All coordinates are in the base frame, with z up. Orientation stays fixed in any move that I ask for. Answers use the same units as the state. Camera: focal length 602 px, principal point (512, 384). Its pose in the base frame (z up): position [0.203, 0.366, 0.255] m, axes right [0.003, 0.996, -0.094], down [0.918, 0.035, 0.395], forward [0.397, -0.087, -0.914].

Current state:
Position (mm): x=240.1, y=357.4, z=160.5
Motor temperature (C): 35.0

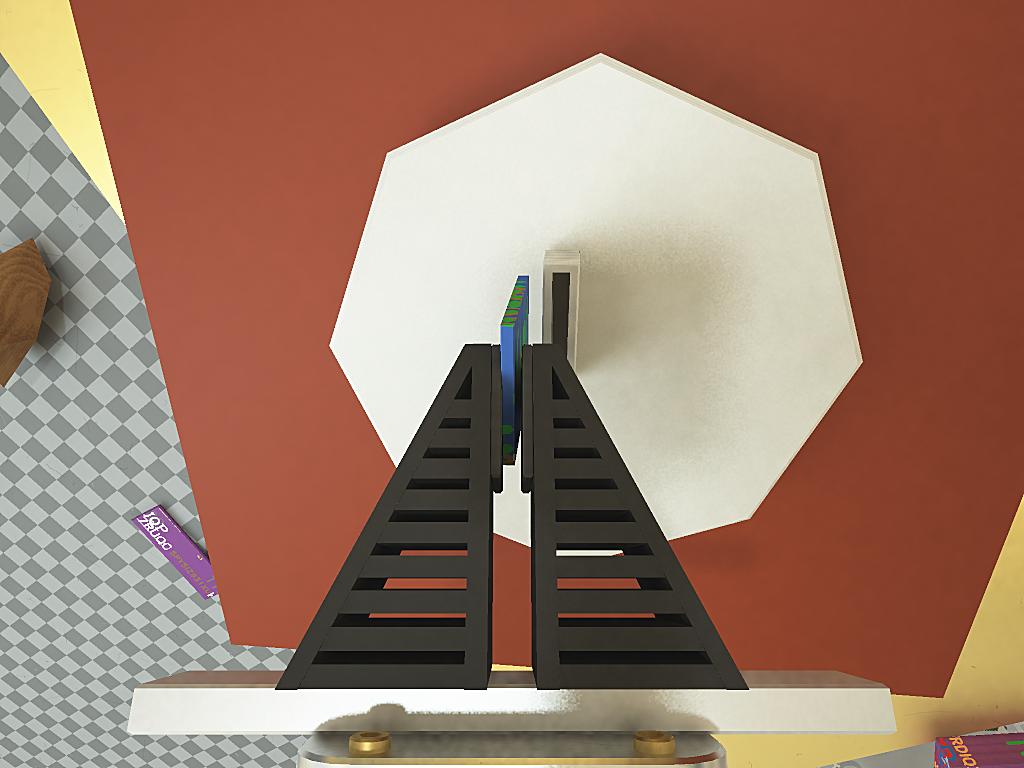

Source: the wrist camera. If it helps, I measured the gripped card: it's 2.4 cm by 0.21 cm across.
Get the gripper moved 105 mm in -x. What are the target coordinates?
x=135.1, y=357.4, z=160.5
